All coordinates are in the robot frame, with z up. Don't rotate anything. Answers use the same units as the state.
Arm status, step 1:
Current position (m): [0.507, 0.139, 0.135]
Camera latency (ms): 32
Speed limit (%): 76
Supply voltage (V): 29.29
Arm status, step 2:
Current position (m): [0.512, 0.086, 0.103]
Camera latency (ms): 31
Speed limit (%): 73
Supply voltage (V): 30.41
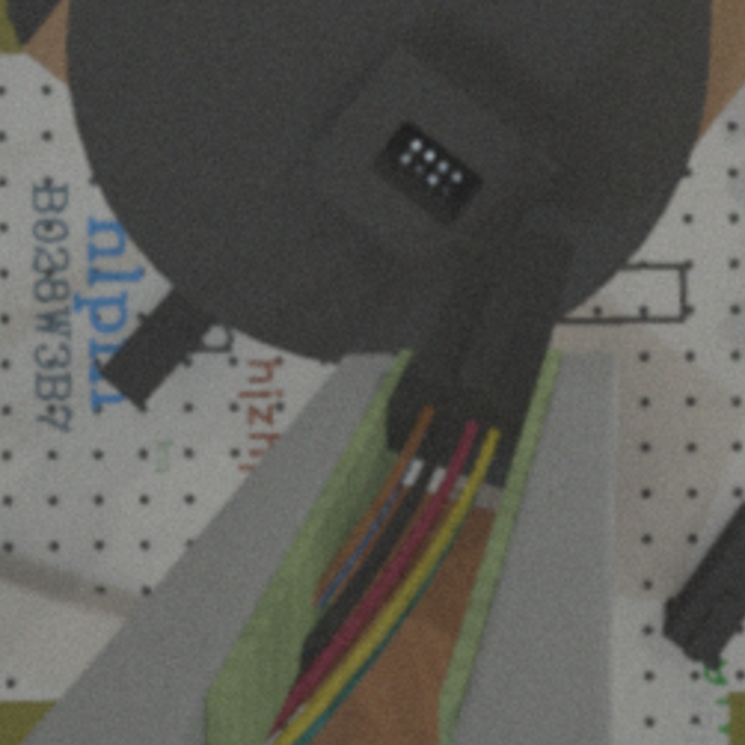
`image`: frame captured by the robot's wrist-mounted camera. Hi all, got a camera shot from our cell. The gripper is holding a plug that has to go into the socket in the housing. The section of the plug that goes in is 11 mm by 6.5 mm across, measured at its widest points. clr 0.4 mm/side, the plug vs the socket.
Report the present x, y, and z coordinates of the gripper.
[0.512, 0.086, 0.103]
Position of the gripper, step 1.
[0.507, 0.139, 0.135]
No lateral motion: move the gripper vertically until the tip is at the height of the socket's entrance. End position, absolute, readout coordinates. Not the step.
[0.512, 0.086, 0.102]
